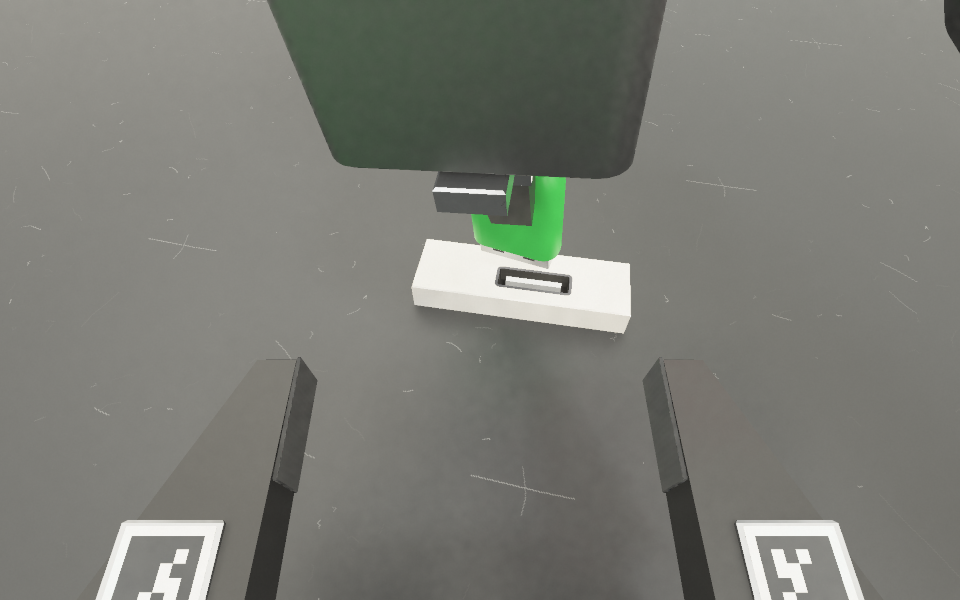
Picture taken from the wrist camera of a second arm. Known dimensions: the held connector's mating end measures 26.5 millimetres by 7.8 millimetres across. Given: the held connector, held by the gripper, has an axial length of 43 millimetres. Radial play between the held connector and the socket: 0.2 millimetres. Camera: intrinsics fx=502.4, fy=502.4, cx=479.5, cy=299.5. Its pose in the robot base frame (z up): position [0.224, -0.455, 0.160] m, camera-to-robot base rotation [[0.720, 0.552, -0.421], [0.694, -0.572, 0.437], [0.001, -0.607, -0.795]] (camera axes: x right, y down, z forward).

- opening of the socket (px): [533, 280]
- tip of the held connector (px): [517, 252]
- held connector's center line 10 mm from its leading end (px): [516, 234]
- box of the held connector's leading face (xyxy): [480, 235, 555, 269]
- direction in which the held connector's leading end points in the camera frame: [0.09, 0.55, 0.83]
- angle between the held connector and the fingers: 0.0 degrees
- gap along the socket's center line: 11.3 mm
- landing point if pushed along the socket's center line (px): [515, 272]

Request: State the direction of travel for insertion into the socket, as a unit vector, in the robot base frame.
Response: [0.00, 0.00, -1.00]

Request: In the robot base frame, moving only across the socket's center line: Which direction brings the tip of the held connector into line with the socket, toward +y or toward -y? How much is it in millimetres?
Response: 1.6 mm +y

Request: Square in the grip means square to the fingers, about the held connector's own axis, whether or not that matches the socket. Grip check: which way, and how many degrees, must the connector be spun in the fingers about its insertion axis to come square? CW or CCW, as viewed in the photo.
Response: CCW 14.0°

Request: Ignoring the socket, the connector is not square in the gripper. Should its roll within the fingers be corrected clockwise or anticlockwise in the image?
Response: Anticlockwise

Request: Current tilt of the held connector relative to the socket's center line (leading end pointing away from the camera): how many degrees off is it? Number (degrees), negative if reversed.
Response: +4.4

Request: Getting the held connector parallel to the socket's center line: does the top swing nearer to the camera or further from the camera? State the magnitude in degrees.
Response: 4.4 degrees further

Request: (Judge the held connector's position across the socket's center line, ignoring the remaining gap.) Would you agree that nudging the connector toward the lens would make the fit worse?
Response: No

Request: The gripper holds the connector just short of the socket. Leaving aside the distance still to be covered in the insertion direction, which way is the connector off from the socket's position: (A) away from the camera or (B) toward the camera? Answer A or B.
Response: A

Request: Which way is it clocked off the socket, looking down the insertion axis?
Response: Clockwise

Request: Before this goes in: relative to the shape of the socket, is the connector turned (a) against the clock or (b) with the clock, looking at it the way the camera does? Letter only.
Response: b

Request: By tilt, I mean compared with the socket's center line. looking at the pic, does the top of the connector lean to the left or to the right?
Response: left

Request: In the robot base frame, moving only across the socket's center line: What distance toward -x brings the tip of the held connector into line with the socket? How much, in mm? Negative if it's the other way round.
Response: -7.7

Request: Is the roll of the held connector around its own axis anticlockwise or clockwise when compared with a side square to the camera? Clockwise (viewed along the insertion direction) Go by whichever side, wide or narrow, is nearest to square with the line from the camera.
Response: clockwise
